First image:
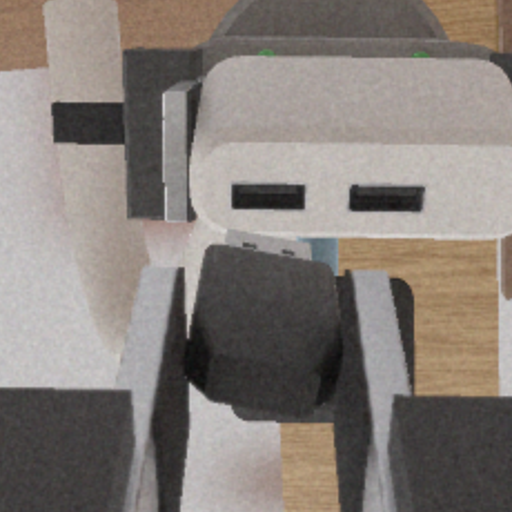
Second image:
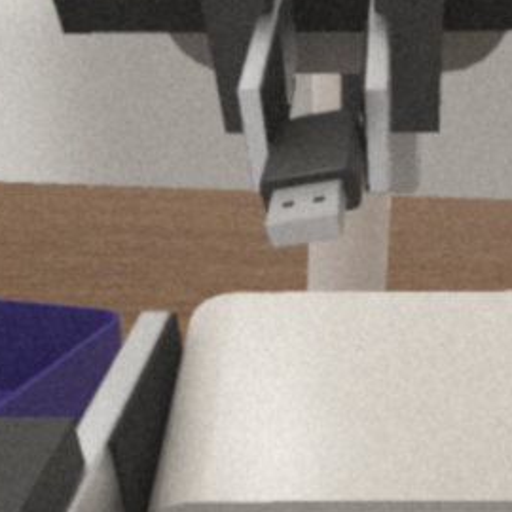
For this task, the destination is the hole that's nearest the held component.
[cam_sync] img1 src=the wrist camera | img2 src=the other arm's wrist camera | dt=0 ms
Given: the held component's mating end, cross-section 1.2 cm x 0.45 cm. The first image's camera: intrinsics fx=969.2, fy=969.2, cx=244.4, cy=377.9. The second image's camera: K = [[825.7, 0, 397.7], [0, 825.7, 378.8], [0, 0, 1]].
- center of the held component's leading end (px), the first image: (266, 250)
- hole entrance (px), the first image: (268, 196)
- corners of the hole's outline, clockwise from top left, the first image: (231, 183), (305, 184), (304, 210), (231, 208)
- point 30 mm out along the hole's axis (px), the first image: (266, 297)
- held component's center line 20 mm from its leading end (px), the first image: (264, 305)
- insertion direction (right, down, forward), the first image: [0.03, -0.62, 0.79]
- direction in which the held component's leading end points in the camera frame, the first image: [0.03, -0.46, 0.89]
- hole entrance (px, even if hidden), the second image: (288, 326)
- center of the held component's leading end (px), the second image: (303, 231)
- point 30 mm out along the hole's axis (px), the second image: (304, 188)
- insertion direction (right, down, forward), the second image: [0.00, 0.78, -0.63]
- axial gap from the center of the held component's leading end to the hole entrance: 25 mm
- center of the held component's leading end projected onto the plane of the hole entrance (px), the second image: (290, 348)
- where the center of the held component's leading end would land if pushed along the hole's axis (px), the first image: (267, 170)
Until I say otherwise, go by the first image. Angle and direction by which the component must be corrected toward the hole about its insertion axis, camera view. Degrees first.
10° counterclockwise
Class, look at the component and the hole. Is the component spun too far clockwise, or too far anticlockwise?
clockwise
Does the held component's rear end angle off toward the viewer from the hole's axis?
yes
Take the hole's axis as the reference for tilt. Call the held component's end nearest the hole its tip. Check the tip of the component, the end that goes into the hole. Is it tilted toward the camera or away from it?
Away from it
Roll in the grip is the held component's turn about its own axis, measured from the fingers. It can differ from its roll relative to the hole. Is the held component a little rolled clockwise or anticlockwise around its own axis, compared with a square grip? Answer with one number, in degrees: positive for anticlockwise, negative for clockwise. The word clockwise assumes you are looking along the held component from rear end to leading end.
-10
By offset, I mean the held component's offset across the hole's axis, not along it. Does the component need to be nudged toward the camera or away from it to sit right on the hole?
Away from it
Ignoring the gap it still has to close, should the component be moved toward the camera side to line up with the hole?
No
